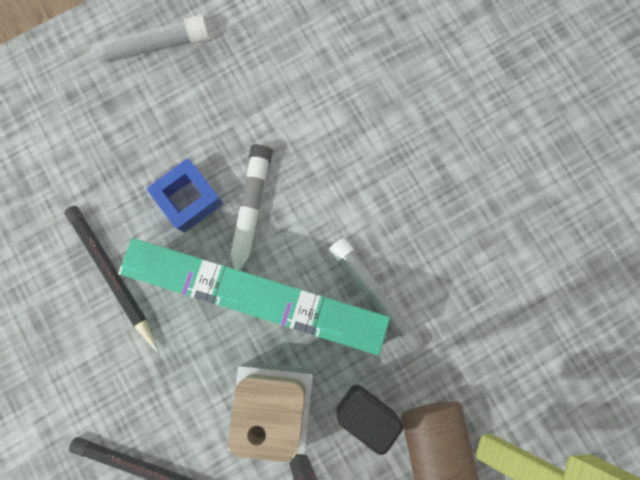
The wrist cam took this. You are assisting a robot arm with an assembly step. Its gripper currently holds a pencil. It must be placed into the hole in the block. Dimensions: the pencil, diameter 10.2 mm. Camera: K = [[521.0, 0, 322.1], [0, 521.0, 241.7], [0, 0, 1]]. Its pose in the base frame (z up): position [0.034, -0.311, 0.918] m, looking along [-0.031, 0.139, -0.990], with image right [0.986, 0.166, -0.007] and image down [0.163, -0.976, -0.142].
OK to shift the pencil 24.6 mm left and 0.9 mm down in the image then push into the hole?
Not yet. Swing the pencil's back end 8 deg left, pivoting on its leading end. Then make that move, and slide it straight in.
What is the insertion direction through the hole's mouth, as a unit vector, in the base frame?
[0.00, 0.00, -1.00]
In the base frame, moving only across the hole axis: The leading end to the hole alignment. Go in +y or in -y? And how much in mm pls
5.0 mm -y
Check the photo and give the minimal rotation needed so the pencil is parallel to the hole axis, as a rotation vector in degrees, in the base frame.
[2, -8, 0]
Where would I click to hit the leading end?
(295, 452)
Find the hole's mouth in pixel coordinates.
(256, 435)
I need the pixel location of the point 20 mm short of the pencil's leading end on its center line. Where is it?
(299, 463)
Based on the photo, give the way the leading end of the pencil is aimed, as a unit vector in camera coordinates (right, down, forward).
[-0.14, 0.15, 0.98]
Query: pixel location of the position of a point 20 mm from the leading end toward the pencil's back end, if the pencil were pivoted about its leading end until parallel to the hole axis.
(293, 463)
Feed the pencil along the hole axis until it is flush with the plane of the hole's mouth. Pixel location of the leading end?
(300, 433)
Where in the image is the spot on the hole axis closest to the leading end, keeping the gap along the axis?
(245, 454)
